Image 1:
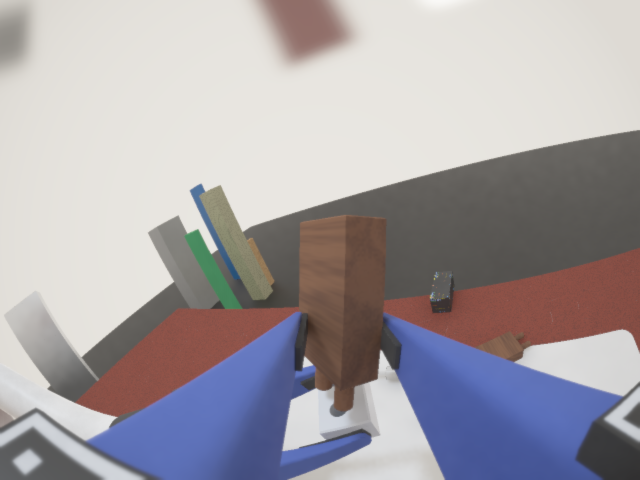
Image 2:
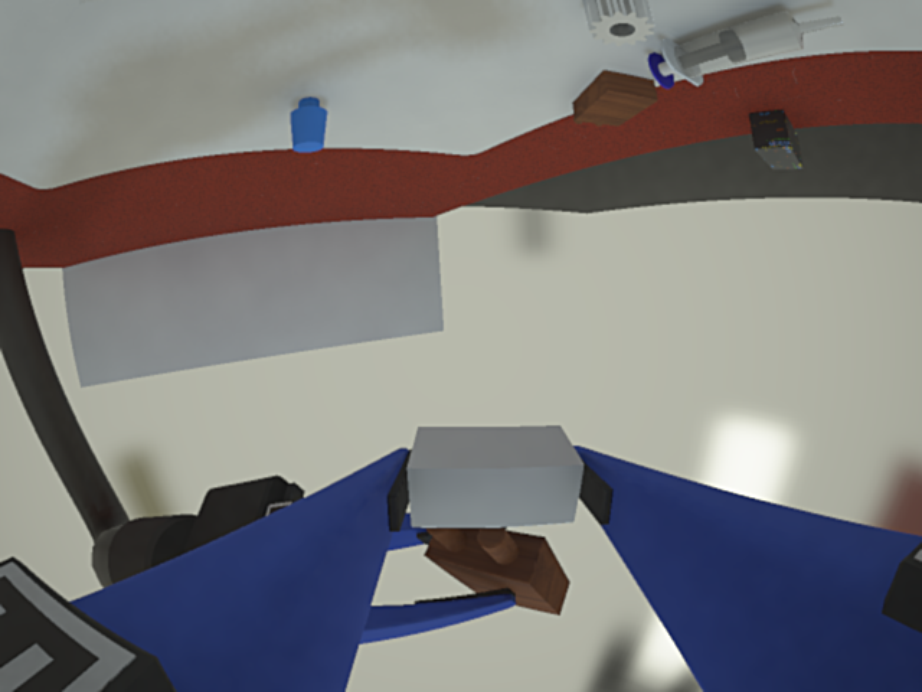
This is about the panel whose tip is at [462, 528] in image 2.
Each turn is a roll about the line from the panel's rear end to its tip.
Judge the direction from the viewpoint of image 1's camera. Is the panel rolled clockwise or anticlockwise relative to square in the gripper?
Anticlockwise
